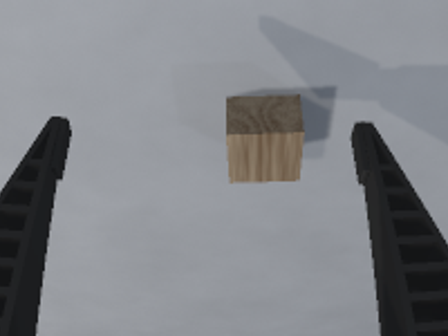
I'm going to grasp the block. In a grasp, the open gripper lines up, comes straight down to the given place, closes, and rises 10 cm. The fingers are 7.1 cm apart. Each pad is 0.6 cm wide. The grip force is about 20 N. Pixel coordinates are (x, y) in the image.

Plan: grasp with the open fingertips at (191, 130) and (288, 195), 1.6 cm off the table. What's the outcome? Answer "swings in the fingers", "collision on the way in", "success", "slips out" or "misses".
slips out
